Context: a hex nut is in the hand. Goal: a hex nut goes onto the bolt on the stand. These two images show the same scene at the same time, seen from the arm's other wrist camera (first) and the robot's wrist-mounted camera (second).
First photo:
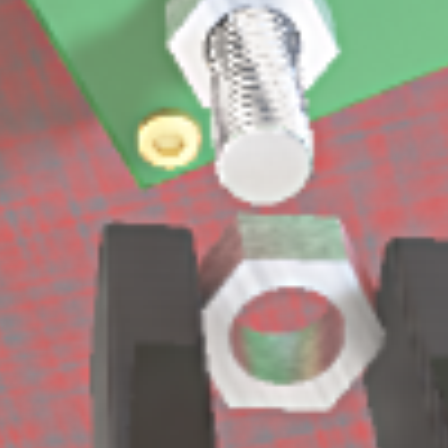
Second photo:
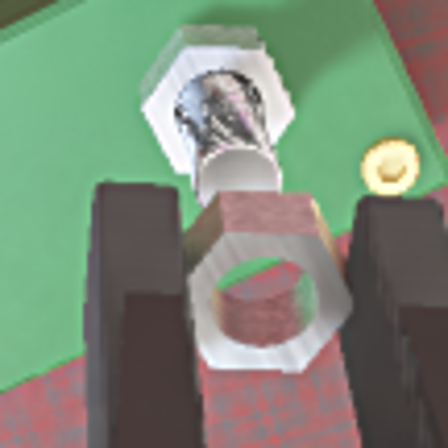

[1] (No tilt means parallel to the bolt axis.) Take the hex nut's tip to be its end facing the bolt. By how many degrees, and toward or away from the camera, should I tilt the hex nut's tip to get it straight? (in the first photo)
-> 7 degrees, toward the camera.

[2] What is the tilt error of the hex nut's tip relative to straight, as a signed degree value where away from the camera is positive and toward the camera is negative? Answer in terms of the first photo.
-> +7°

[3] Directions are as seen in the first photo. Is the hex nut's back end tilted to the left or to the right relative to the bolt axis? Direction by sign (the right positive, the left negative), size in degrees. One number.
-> 2
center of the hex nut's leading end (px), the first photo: (278, 286)
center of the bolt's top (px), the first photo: (265, 167)
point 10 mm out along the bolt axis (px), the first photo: (273, 243)
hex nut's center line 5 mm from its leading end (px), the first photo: (285, 322)
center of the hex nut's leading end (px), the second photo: (256, 257)
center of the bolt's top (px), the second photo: (238, 184)
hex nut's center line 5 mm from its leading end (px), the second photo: (262, 290)
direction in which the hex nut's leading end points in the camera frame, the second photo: [-0.02, -0.54, 0.84]
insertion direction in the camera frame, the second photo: [-0.04, -0.44, 0.90]
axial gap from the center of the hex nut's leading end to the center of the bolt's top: 15.2 mm
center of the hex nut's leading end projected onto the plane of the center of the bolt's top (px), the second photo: (237, 183)
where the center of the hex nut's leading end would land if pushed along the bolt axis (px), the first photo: (266, 169)
